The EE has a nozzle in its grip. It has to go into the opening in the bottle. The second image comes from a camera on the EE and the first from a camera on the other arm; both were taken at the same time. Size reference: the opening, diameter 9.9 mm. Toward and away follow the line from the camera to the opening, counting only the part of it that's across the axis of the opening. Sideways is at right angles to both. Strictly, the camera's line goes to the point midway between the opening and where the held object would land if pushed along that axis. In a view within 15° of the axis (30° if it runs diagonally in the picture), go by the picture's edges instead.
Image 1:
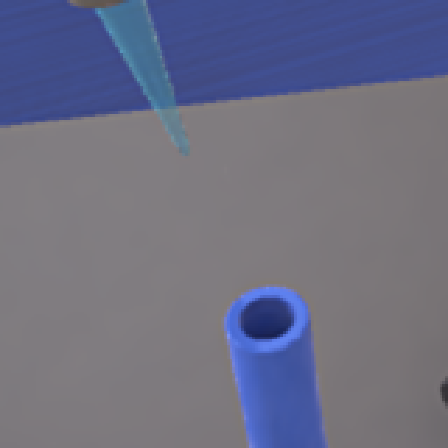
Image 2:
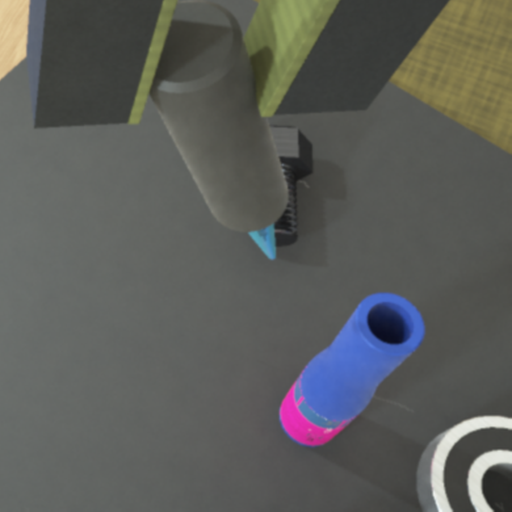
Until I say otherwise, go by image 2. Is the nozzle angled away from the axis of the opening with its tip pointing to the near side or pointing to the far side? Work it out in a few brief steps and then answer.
Tip at (271,255)
50 mm back along its center line: (235,166)
If it were straight, that would be at (307,152)
The difference has a component of 41.5 px to the near side
At about 5.21 px/mm, that's 41.5 / 5.21 = 8.0 mm
Its top leans asin(8.0 / 50) = 9° that way, so its tip points to the far side
So: far side

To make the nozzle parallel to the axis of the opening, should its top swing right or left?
right

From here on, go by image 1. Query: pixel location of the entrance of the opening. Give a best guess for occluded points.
(267,318)

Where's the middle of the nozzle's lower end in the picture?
(185,152)

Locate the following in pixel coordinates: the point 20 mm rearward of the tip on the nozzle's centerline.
(146,63)

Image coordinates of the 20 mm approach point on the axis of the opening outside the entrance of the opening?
(254,243)

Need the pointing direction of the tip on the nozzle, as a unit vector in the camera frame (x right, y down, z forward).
[0.20, 0.79, 0.58]

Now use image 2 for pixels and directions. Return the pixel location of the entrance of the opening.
(390,323)

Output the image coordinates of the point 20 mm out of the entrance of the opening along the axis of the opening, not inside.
(413,295)

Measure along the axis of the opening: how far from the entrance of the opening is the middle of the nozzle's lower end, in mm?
17.0 mm

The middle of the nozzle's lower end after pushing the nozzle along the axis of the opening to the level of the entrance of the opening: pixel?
(263,280)

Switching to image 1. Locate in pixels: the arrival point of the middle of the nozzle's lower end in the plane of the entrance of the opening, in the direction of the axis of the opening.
(199,215)
